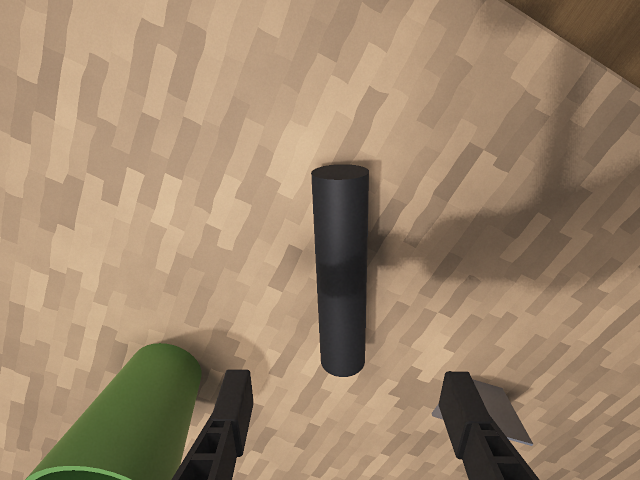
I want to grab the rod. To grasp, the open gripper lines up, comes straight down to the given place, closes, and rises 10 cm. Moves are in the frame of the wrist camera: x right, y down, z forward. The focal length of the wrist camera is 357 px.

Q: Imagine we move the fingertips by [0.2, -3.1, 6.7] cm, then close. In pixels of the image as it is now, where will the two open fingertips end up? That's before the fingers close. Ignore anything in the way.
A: [276, 288] and [405, 289]

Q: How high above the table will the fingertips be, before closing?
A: 2.9 cm

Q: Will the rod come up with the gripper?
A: No.
